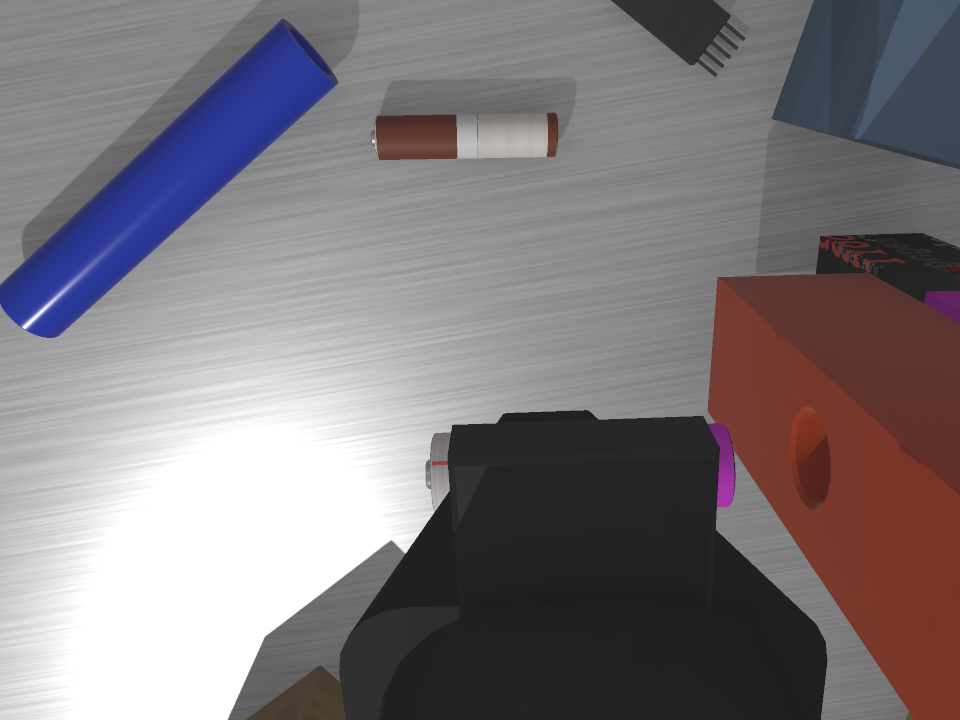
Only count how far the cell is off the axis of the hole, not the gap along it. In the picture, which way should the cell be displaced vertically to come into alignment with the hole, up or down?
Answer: Up
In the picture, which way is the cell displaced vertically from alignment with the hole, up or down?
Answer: Down
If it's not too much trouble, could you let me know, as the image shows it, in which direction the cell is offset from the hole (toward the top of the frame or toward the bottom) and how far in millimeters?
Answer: Toward the bottom of the frame, 0.7 mm
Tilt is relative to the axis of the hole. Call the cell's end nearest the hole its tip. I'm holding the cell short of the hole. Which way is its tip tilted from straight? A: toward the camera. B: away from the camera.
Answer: A
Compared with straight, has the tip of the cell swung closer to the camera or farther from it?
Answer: closer
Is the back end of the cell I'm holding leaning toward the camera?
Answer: No.
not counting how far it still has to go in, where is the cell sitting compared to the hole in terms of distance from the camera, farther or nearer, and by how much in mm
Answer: nearer, 1.2 mm
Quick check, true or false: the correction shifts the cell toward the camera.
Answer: False
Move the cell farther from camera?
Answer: Yes
